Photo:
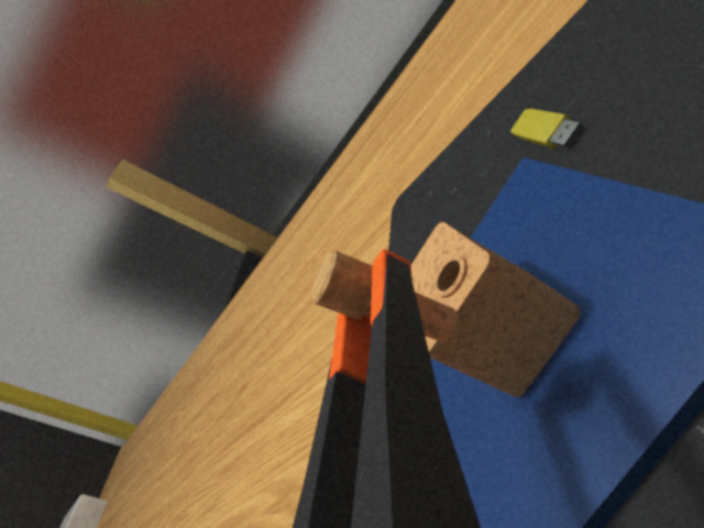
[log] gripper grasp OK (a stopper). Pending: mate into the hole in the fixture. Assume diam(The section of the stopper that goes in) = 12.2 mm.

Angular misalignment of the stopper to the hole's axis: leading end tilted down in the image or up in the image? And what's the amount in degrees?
5° up
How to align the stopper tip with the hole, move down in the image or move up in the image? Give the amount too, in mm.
15.1 mm up
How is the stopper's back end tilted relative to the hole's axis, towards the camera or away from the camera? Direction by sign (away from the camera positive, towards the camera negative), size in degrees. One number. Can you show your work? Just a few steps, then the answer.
If it were straight, the stopper would be seen about 58° from end-on
It's seen about 64° from end-on
Its back end leans 64 - 58 = 6° away from the camera, so its leading end points towards the camera
So: 6
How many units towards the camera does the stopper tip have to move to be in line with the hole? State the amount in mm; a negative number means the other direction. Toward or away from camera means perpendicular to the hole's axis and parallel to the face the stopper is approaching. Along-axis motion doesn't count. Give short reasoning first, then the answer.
Leading end at [446, 324], hole at [448, 275]
Gap along the axis ≈ 5.2 mm
Pushed straight in, it lands at [459, 331]
Its miss has a component of 35.7 px towards the camera
Scale that way ≈ 1.58 px/mm
Offset = 35.7 / 1.58 = 22.6 mm
So: -22.6
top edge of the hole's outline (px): [456, 260]
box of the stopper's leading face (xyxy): [437, 307, 456, 342]
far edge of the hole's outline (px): [440, 272]
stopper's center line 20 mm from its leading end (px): [391, 303]
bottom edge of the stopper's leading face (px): [439, 341]
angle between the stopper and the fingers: 87°
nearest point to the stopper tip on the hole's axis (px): [437, 269]
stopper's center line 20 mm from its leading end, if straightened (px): [395, 299]
